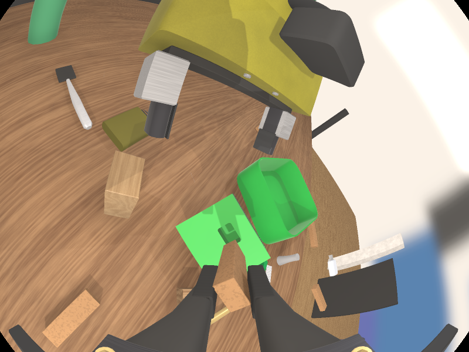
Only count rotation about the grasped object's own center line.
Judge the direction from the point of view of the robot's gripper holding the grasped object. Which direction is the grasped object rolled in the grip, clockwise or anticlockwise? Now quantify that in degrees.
anticlockwise, 28 degrees
